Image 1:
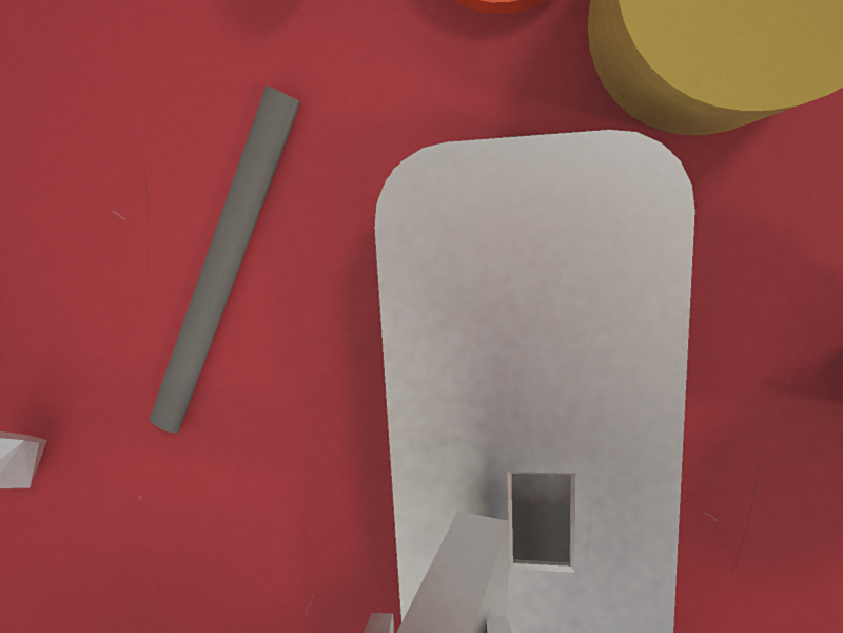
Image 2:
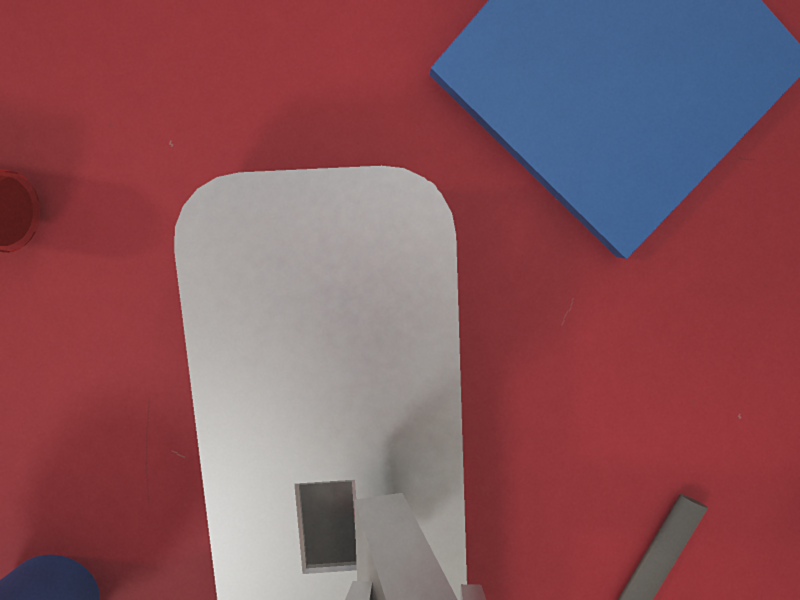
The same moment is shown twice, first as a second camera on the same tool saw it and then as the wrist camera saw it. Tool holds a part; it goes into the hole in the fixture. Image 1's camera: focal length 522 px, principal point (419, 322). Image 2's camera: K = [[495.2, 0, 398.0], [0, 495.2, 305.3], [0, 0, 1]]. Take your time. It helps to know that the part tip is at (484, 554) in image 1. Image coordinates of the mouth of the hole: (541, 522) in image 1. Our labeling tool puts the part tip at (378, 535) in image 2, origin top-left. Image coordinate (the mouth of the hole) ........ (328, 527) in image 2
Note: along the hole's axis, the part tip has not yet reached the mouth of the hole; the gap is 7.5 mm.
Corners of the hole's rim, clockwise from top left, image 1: (511, 475), (571, 476), (570, 568), (513, 565)
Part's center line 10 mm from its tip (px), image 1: (470, 593)
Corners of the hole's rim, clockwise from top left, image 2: (298, 486), (351, 483), (357, 567), (305, 570)
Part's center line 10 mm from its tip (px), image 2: (389, 567)
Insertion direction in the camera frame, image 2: [-0.04, -0.16, 0.99]
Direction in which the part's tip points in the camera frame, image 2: [-0.24, -0.11, 0.96]
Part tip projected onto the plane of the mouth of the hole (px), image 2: (378, 514)
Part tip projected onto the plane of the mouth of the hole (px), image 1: (485, 530)

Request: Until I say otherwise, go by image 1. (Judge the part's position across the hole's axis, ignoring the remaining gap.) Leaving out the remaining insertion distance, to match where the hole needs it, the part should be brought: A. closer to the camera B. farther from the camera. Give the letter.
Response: A

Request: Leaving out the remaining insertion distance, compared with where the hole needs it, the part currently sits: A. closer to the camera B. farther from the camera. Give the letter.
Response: B

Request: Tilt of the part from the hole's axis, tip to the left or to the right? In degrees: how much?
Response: Right, 12°

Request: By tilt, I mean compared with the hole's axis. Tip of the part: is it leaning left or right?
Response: Right.

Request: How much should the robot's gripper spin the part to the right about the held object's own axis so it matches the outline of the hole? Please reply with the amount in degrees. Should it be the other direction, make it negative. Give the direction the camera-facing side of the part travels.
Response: -2

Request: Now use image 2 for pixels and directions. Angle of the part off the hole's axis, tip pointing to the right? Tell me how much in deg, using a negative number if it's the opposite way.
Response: -11

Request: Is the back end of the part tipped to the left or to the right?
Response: right
